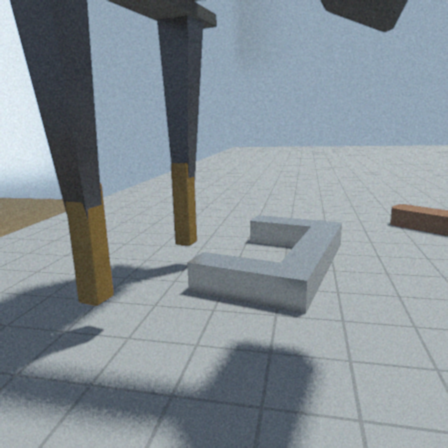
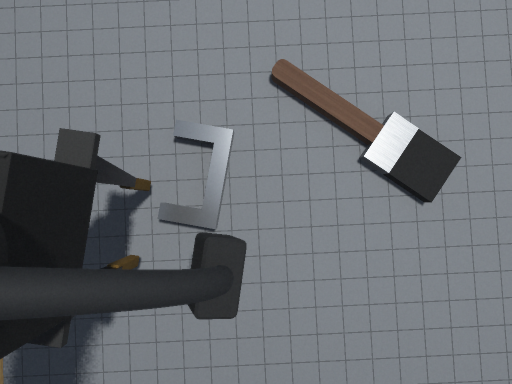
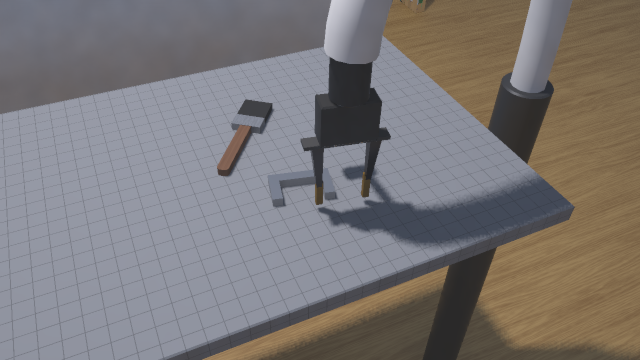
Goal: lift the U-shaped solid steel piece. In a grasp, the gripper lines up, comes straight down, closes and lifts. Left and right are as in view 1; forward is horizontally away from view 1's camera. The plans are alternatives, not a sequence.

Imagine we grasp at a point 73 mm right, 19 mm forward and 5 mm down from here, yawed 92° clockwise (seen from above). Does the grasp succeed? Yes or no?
Yes

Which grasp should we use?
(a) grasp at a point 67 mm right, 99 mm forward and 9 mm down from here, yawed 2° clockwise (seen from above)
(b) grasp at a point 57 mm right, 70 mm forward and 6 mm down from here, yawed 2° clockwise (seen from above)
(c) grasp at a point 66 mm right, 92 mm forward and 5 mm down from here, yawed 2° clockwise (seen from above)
(b)

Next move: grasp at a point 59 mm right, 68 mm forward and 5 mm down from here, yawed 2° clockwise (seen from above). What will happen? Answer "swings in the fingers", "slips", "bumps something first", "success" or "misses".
success
